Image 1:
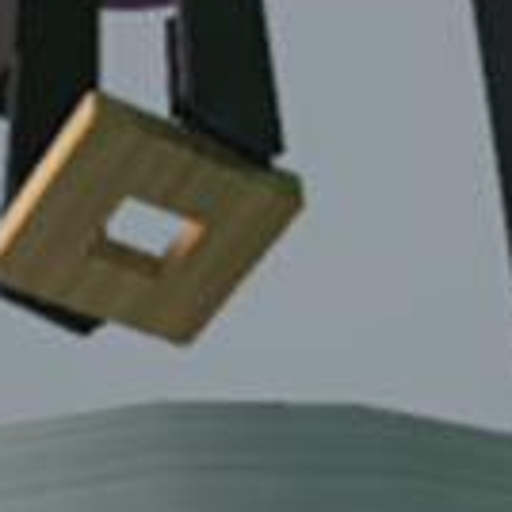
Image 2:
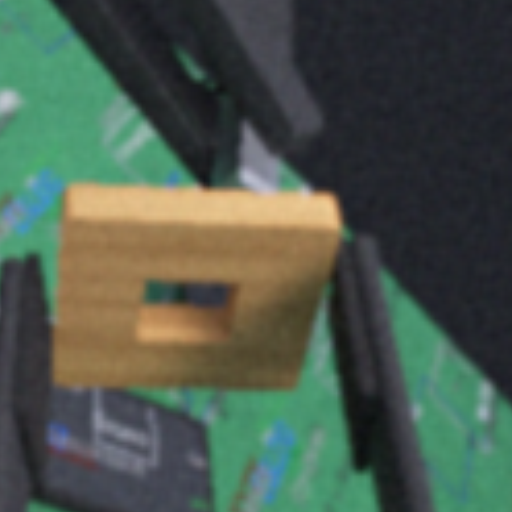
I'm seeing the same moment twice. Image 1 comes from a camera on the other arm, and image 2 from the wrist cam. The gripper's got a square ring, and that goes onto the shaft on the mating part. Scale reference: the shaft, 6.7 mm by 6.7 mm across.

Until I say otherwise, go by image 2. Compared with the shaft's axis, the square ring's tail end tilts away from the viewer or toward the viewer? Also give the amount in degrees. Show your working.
If it were straight, the square ring would be seen about 45° from end-on
It's seen about 51° from end-on
Its tail end leans 51 - 45 = 6° away from the viewer, so its leading end points toward the viewer
=> 6 deg away
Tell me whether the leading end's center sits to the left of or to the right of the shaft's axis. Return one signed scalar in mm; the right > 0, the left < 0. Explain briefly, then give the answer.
Leading end at [186, 277], shaft at [243, 198]
Gap along the axis ≈ 22.4 mm
Pushed straight on, it lands at [200, 159]
Its miss has a component of 46.8 px to the left
Scale that way ≈ 7.22 px/mm
Offset = 46.8 / 7.22 = 6.5 mm
=> -6.5
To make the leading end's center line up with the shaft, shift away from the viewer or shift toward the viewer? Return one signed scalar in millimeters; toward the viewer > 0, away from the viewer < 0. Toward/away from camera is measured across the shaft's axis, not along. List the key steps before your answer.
Image 2: leading end at [186, 277], shaft at [243, 198]
Image 1: leading end at [144, 240], shaft at [164, 429]
Let g be the gap along the axis, d the offset away from image 2's camera, and s the offset to the right in image 2
s ≈ -6.5 mm
In image 2 it looks 9.9 mm out along the axis: 0.65 g + 0.76 d + 0.02 s = 9.9
In image 1 it looks 23.8 mm out along the axis: 0.88 g - 0.27 d - 0.4 s = 23.8
Solving: g = 22.3 mm, d = -5.9 mm
=> -5.9
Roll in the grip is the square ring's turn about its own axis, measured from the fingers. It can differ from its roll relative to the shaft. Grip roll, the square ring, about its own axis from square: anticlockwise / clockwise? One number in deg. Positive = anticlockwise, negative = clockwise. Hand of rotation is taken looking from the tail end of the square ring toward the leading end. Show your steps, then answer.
Across its leading end, its midline runs from [57, 273] to [312, 281]
Square in the fingers, that would run from [58, 285] to [314, 270]
So it's rolled about 8° clockwise
=> -8
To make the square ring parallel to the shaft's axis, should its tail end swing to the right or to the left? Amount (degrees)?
8 deg left
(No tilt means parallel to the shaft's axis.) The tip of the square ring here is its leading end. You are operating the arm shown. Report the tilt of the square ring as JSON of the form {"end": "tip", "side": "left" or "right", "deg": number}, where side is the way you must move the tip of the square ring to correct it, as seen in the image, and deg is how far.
{"end": "tip", "side": "right", "deg": 8}
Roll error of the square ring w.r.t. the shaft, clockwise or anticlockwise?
anticlockwise
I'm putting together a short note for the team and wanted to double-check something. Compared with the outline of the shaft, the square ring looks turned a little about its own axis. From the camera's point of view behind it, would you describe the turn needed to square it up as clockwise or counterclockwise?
Clockwise
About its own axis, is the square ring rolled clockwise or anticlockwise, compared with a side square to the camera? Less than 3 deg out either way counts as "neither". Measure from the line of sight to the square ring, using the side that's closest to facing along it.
clockwise
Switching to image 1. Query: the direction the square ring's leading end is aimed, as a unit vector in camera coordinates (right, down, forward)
[0.10, 0.63, -0.77]
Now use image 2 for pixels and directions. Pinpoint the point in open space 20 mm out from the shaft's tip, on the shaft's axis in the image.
[236, 305]
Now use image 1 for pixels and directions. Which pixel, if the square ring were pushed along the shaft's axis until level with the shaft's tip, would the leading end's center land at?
[151, 394]
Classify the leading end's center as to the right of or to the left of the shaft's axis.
left
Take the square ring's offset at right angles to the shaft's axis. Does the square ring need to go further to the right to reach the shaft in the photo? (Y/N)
Y
